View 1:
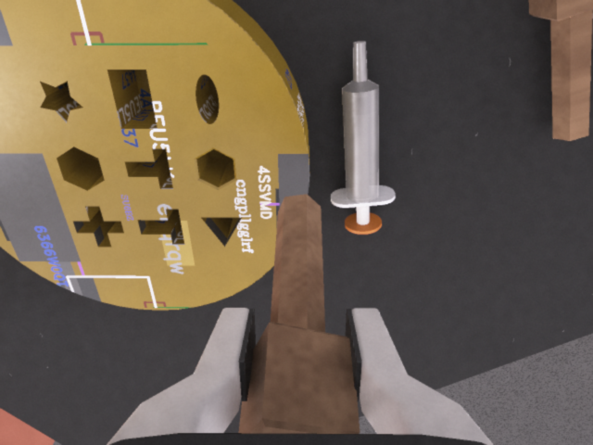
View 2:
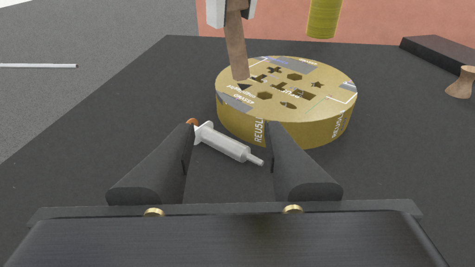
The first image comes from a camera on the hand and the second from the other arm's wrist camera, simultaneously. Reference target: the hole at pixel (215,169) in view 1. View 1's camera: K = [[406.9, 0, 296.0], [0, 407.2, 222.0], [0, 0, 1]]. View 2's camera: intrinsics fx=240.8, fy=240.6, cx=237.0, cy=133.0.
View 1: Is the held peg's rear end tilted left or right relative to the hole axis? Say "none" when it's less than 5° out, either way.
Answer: none
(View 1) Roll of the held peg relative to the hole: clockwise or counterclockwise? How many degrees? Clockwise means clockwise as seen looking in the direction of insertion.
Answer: 20° clockwise
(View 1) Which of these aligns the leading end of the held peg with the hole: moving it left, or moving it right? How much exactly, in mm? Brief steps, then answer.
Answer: Leading end at (299, 208), hole at (215, 169)
Gap along the axis ≈ 30.1 mm
Pushed straight in, it lands at (299, 170)
Its miss has a component of 82.3 px right
Scale that way ≈ 2.53 px/mm
Offset = 82.3 / 2.53 = 32.5 mm
So: 32.5 mm left
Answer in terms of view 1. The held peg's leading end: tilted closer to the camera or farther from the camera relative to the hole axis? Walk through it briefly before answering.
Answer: If it were straight, the held peg would be seen about 30° from end-on
It's seen about 43° from end-on
Its rear end leans 43 - 30 = 13° farther from the camera, so its leading end points closer to the camera
So: closer
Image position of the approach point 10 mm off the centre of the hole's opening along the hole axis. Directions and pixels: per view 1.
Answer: (210, 180)
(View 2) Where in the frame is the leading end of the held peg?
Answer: (241, 78)
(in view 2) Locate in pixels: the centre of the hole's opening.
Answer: (264, 95)
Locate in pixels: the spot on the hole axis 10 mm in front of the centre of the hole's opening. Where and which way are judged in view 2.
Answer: (265, 86)
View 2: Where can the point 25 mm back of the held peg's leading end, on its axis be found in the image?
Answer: (236, 47)
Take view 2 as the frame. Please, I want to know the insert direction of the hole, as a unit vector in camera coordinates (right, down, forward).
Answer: [0.01, 0.78, 0.63]
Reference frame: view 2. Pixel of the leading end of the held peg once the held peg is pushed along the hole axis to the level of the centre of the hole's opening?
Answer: (241, 108)
